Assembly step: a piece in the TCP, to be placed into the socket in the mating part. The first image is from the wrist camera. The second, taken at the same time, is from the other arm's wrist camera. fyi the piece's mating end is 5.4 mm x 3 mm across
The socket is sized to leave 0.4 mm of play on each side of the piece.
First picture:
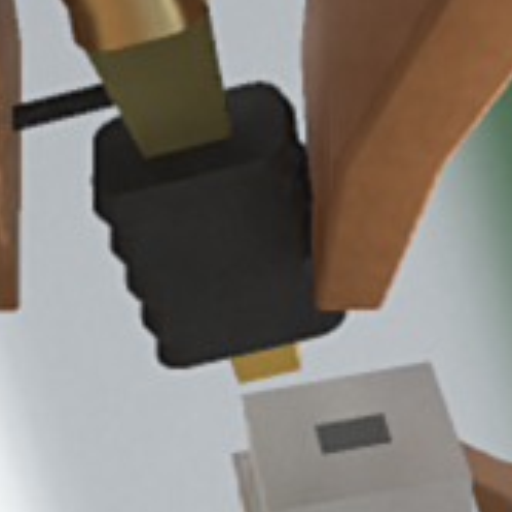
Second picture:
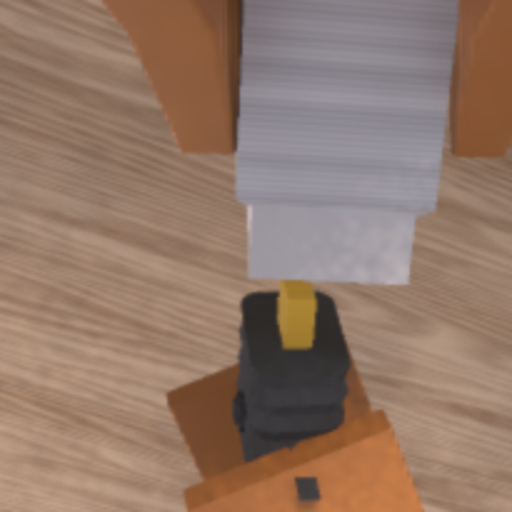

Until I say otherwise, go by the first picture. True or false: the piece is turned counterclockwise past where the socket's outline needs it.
False
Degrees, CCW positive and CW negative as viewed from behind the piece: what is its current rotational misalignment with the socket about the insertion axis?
-6°
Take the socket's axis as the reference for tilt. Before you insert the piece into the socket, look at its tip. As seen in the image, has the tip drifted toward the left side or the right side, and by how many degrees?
The right side, 10 degrees
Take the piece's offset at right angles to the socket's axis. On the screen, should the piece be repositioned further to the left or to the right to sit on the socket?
It should be repositioned further to the right.
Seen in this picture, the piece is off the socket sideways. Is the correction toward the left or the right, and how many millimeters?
Toward the right, 6 mm
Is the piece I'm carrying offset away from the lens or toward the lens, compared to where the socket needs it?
It's offset away from the lens.
